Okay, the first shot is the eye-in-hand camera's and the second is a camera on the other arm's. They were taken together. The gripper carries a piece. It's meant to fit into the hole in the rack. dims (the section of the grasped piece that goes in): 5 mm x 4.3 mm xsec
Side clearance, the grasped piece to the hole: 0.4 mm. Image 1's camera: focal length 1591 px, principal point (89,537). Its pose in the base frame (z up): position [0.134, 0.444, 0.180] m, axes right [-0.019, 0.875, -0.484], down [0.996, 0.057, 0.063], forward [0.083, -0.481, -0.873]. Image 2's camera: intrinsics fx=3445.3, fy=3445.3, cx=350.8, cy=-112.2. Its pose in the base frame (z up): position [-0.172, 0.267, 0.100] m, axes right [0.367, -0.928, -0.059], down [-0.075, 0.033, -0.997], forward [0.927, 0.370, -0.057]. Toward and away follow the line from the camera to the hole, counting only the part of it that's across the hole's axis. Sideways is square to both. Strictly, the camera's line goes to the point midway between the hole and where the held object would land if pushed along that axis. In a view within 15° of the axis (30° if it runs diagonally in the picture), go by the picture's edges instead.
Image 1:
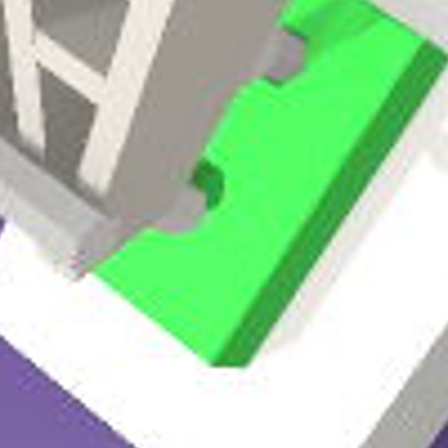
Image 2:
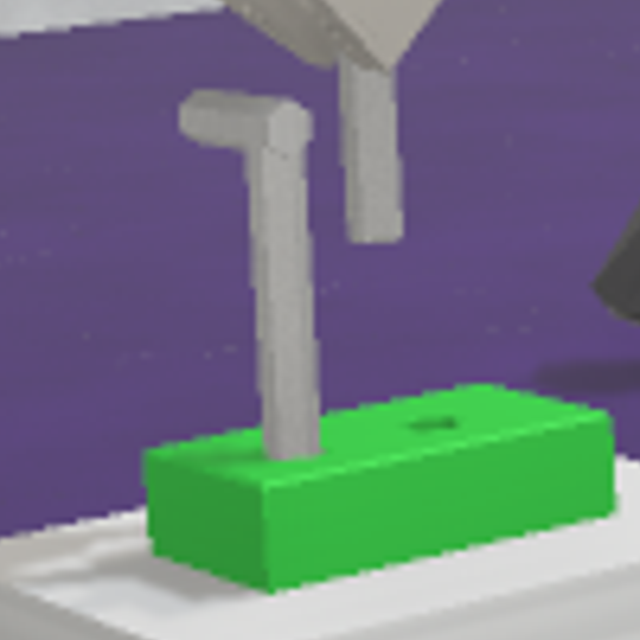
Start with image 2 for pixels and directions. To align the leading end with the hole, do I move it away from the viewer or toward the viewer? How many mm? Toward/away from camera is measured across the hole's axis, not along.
6.2 mm toward

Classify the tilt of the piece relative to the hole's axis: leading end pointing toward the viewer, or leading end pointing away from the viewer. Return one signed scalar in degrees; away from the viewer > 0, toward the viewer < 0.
0

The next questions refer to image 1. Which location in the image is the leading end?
(185,208)

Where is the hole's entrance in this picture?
(199,186)

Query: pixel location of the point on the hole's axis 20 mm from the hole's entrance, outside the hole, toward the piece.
(104,157)

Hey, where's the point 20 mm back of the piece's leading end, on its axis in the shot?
(75,179)

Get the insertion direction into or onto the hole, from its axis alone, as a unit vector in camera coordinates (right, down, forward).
[0.48, -0.06, 0.87]

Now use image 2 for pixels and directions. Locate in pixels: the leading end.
(375,240)

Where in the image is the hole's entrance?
(431,423)

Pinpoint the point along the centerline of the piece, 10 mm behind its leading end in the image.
(369,131)

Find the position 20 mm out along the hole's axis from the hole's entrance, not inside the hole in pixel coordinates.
(418,201)

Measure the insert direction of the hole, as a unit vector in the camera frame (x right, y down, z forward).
[0.06, 1.00, 0.06]

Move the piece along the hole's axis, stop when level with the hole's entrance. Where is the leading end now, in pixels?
(385,412)

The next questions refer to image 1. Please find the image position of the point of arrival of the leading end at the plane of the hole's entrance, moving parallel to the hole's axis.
(254,227)

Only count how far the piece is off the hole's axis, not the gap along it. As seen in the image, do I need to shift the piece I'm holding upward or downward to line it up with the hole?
upward

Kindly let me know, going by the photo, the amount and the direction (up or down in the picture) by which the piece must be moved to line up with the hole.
Up, 2.3 mm
